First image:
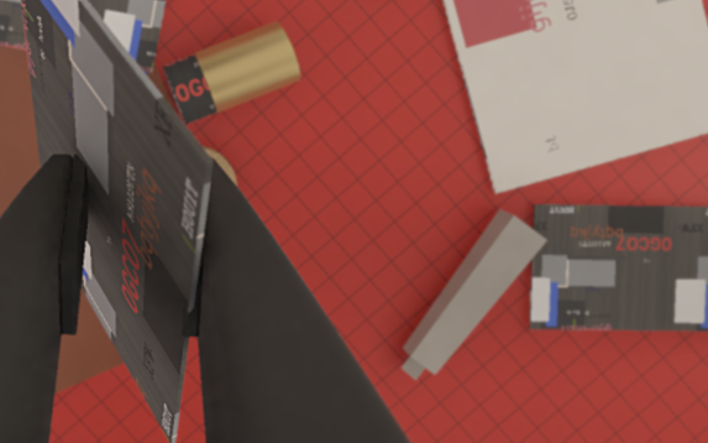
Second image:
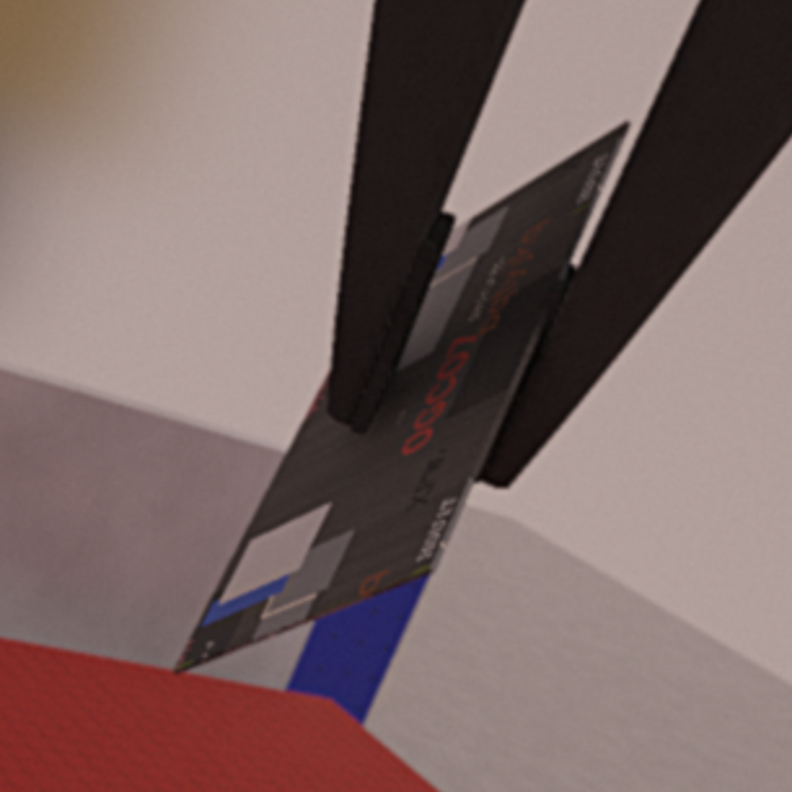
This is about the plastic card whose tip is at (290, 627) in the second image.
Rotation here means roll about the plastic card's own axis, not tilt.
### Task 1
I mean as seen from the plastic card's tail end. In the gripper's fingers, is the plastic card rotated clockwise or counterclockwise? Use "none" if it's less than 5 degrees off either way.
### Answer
Counterclockwise
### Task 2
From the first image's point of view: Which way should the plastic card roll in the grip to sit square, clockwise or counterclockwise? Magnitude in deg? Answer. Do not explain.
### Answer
Clockwise, 30.1 degrees
